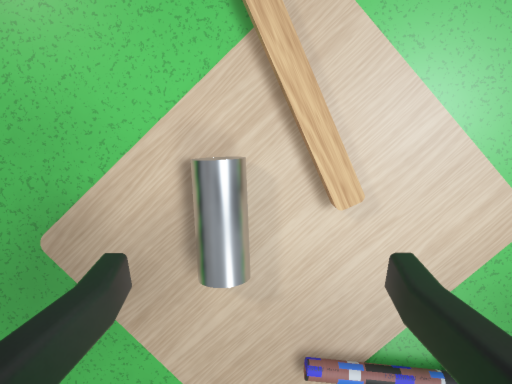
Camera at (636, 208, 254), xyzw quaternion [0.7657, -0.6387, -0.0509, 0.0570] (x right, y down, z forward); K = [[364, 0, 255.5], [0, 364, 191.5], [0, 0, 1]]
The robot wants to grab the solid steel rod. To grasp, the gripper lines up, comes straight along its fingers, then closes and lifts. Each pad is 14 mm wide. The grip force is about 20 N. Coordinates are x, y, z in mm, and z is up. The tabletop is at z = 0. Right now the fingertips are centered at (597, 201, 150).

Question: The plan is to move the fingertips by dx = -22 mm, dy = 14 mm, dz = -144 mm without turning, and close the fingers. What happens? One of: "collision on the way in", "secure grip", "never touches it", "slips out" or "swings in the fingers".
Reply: secure grip

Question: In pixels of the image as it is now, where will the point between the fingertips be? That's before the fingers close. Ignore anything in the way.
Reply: (232, 222)

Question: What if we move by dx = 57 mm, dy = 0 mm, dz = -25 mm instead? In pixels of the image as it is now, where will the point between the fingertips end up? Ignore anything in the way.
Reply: (288, 89)

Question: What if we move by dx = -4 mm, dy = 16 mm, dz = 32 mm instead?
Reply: (180, 331)

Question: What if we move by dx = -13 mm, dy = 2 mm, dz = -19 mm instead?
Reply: (246, 285)

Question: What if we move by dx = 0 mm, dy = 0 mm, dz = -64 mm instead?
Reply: (258, 222)

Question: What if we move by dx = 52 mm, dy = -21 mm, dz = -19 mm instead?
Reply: (348, 114)

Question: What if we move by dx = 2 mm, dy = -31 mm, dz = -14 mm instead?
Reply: (348, 266)

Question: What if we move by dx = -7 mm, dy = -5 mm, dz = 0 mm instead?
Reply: (269, 295)

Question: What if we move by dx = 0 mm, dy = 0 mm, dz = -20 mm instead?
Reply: (258, 251)
